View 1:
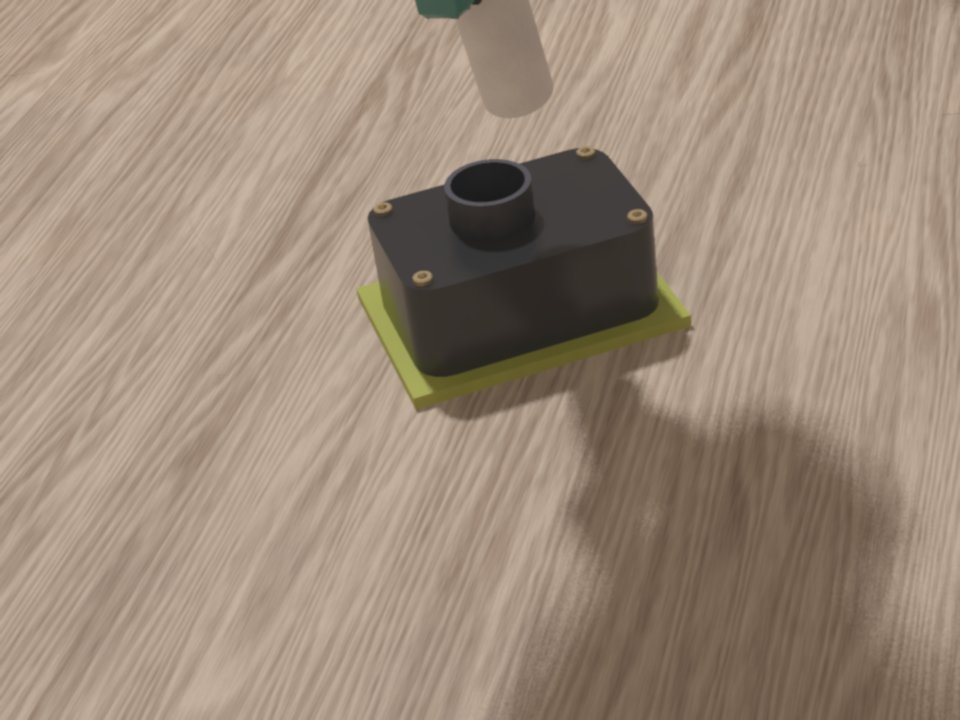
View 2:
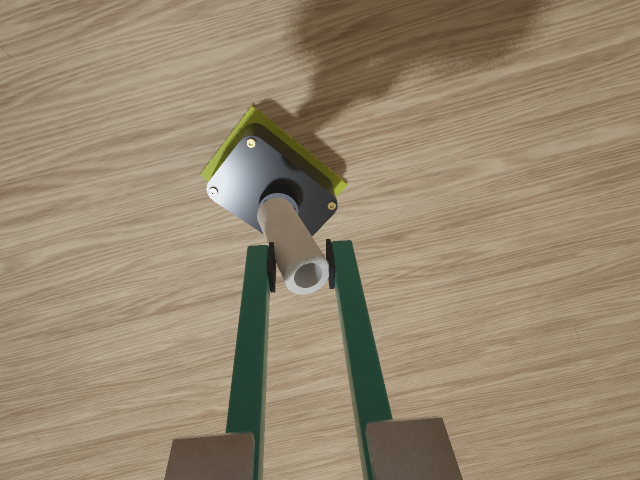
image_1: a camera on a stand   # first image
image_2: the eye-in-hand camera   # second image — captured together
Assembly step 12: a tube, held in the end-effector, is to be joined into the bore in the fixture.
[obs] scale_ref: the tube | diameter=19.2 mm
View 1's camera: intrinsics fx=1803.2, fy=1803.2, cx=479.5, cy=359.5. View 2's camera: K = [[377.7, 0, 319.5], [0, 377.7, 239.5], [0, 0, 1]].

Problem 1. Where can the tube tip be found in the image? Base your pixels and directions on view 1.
(517, 92)
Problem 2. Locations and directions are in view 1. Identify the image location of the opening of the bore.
(487, 181)
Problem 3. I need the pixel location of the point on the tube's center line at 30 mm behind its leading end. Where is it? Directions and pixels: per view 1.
(490, 5)
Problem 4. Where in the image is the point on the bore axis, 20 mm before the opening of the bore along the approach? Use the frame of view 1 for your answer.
(479, 119)
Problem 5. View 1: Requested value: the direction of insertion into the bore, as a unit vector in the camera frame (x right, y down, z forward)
[0.11, 0.79, 0.60]
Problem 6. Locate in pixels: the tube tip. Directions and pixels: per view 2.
(275, 214)
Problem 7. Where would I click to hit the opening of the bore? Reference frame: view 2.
(278, 211)
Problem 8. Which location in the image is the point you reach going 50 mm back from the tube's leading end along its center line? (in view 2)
(304, 268)
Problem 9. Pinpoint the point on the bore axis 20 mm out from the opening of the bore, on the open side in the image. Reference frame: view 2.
(277, 227)
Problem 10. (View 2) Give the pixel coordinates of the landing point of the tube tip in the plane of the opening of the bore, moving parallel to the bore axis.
(277, 191)
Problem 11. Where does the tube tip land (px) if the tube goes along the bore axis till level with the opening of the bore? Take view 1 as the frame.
(529, 190)
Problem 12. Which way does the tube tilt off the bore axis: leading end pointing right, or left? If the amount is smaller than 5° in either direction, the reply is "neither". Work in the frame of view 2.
Left
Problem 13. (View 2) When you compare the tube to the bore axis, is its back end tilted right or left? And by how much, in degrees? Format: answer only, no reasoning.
Right, 15°
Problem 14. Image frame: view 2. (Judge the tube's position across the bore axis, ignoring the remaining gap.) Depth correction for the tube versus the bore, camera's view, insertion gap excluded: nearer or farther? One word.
farther
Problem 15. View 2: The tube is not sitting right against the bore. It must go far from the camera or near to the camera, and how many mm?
Far from the camera, by 13.3 mm.
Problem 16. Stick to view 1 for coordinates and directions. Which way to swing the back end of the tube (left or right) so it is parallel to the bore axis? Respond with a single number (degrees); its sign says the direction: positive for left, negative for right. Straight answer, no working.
-8
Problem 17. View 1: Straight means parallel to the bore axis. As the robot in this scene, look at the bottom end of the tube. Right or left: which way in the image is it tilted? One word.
right
